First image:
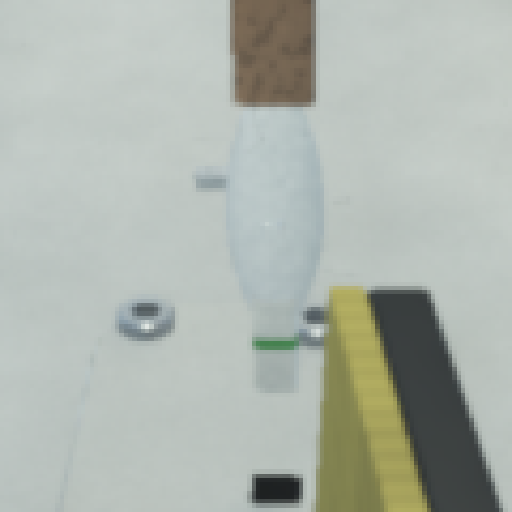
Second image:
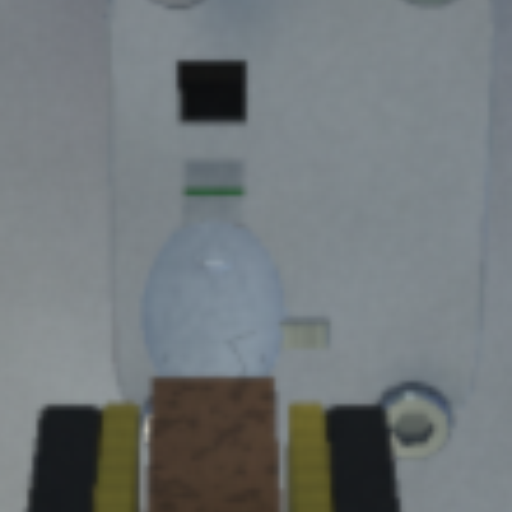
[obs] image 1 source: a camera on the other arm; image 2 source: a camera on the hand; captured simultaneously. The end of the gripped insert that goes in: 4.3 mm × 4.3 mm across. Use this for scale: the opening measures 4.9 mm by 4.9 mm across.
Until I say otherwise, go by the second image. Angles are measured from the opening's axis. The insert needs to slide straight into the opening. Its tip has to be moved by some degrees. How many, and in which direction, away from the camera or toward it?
1.6 degrees, toward the camera.
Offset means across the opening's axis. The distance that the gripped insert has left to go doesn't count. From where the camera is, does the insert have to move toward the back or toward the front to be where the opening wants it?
front
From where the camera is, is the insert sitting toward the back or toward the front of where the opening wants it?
back
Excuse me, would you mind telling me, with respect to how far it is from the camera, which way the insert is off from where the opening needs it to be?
Too far from the camera
